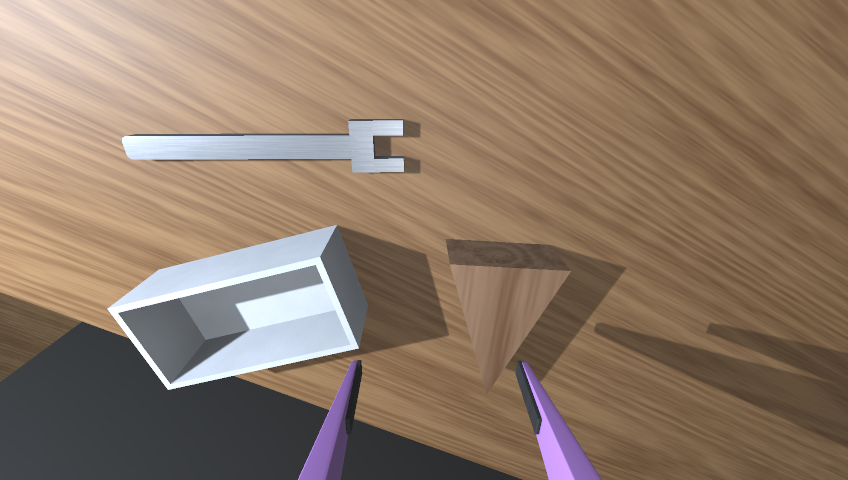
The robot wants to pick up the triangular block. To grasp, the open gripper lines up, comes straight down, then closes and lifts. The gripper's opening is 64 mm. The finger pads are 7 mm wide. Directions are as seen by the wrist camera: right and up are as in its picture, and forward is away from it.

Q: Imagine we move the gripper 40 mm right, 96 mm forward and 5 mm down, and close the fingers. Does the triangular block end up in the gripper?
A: Yes.

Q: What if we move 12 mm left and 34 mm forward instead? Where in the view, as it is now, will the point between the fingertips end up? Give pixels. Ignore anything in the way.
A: (412, 343)

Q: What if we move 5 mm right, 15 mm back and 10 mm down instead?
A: (454, 407)

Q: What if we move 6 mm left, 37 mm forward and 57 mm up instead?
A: (424, 231)

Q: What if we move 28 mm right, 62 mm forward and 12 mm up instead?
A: (483, 309)

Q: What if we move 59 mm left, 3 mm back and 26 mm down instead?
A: (295, 433)

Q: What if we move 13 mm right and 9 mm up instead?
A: (470, 345)

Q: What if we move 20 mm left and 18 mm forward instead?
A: (395, 353)

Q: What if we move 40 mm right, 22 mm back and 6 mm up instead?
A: (553, 369)
